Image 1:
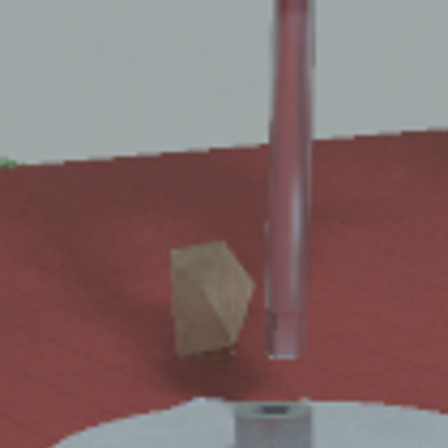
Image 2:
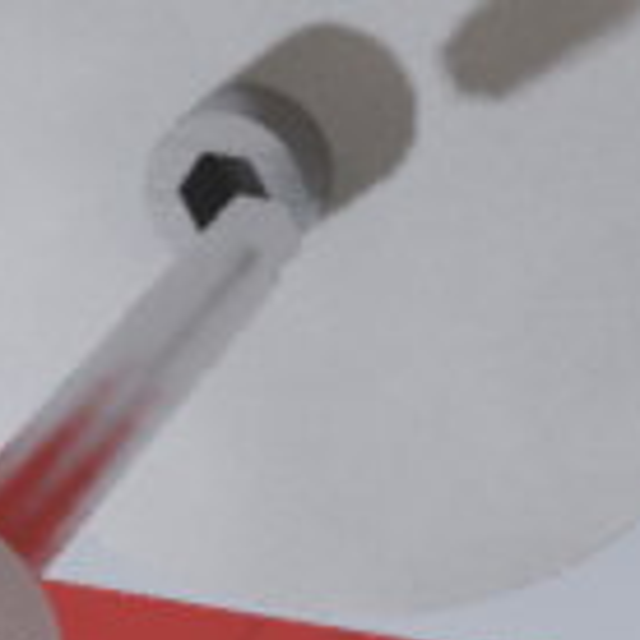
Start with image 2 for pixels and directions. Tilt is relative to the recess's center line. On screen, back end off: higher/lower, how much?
Lower, 5°
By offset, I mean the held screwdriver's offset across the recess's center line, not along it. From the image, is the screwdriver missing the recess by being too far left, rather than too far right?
No
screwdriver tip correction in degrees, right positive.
-4
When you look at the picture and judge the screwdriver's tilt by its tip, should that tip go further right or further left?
The tip should go further left.
